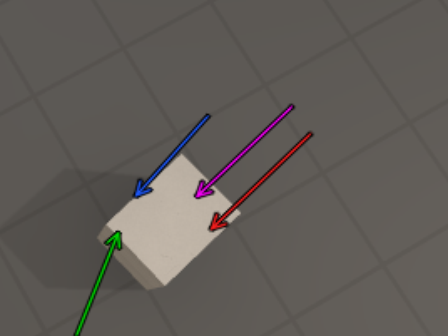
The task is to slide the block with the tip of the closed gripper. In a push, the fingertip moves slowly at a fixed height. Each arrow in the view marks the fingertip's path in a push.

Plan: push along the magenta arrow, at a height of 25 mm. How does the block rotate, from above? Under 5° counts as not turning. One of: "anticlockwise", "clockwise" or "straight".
straight
